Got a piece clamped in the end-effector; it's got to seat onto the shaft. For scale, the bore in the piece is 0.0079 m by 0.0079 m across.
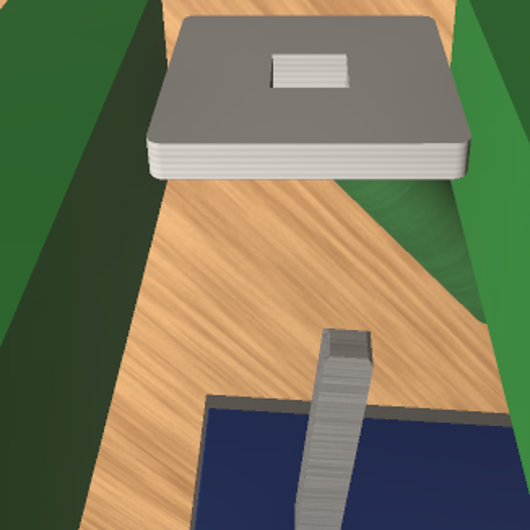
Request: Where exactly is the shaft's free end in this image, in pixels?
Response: (348, 343)
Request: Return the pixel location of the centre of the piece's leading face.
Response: (309, 104)
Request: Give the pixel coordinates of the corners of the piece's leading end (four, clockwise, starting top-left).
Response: (186, 46), (431, 46), (469, 181), (147, 181)
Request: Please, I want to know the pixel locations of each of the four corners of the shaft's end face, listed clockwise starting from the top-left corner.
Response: (329, 328), (366, 330), (368, 358), (330, 356)
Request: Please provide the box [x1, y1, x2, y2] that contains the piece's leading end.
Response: [147, 46, 469, 181]
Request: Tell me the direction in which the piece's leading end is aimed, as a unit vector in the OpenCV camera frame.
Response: [-0.01, 0.87, 0.49]
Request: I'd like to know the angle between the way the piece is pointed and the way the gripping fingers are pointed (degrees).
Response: 90°
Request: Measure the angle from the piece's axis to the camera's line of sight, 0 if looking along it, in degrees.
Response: 62°
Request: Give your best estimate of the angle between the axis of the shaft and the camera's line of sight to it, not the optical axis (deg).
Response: 45°
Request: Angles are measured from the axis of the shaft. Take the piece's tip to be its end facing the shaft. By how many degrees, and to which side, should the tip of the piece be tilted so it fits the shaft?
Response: 6° to the left
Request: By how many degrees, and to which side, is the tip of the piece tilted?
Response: 6° to the right
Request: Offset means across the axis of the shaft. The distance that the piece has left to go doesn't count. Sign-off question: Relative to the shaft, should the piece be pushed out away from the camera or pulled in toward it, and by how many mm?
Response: Out away from the camera, 13.6 mm
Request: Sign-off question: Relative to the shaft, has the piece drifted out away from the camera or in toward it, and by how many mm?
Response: In toward the camera, 13.6 mm
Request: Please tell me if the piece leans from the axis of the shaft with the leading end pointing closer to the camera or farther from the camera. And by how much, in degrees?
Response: closer, 1°
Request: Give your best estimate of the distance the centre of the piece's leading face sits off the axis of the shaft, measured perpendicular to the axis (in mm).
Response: 16.4 mm
